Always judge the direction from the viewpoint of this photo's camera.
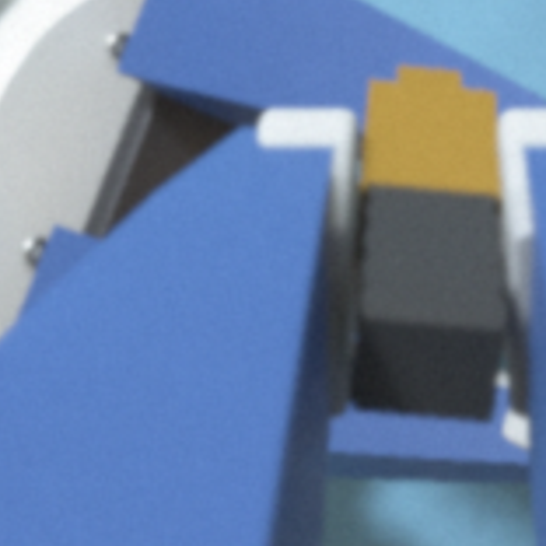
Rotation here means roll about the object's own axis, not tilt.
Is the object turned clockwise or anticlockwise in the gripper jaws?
clockwise
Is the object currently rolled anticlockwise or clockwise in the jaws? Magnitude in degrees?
clockwise, 5.8°
